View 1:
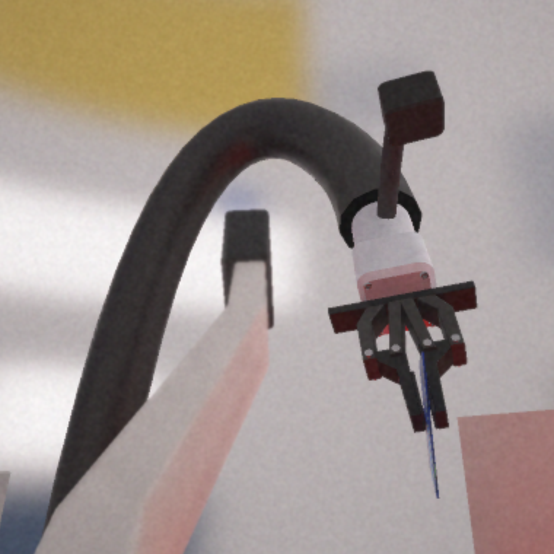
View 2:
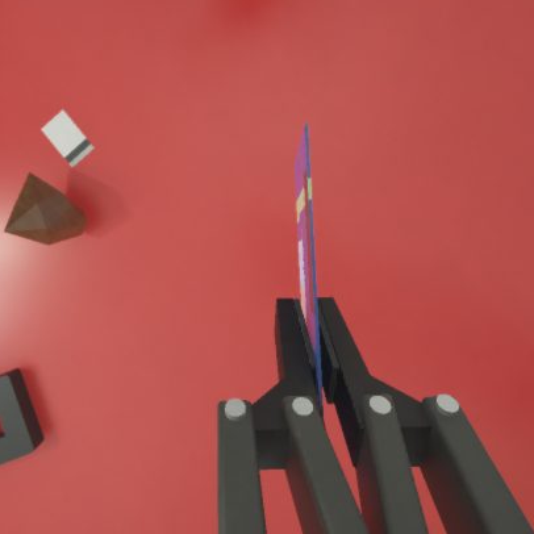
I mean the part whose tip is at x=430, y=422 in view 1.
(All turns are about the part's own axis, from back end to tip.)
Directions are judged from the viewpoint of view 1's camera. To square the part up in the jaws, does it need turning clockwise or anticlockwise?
anticlockwise
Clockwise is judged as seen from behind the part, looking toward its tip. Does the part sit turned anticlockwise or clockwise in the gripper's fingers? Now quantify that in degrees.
8 degrees anticlockwise
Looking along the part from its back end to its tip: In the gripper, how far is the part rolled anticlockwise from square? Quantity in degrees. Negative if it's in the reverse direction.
8
